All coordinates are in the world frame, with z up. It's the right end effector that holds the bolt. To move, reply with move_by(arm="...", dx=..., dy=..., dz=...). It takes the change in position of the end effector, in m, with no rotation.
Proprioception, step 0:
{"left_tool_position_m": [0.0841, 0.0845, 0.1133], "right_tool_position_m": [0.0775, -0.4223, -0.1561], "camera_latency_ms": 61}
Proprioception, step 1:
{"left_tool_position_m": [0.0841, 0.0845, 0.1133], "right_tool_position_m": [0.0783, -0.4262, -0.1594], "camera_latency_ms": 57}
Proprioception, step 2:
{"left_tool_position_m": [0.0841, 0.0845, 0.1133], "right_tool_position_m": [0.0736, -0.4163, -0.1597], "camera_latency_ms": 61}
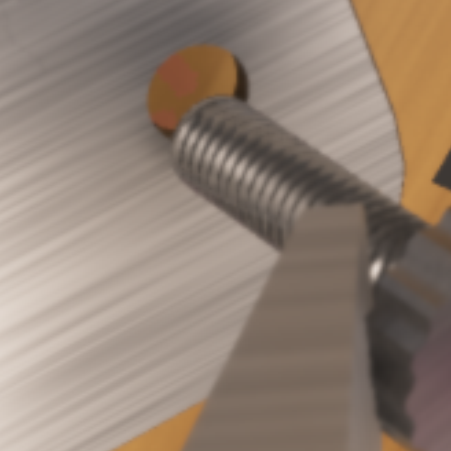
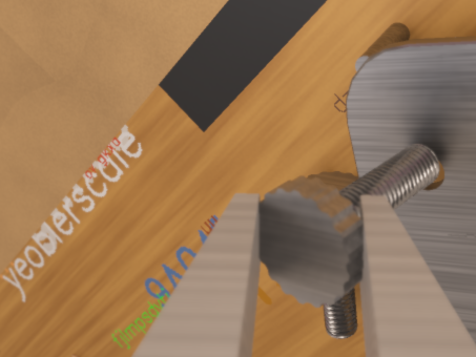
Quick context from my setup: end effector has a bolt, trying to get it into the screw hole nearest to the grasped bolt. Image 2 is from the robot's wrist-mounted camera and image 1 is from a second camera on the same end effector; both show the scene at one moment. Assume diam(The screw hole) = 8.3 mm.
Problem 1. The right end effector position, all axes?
[0.0736, -0.4163, -0.1597]

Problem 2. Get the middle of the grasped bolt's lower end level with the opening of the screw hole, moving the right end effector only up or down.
move_by(arm="right", dx=0.0000, dy=0.0000, dz=-0.0020)

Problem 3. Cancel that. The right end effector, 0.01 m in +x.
move_by(arm="right", dx=0.0100, dy=0.0000, dz=0.0000)
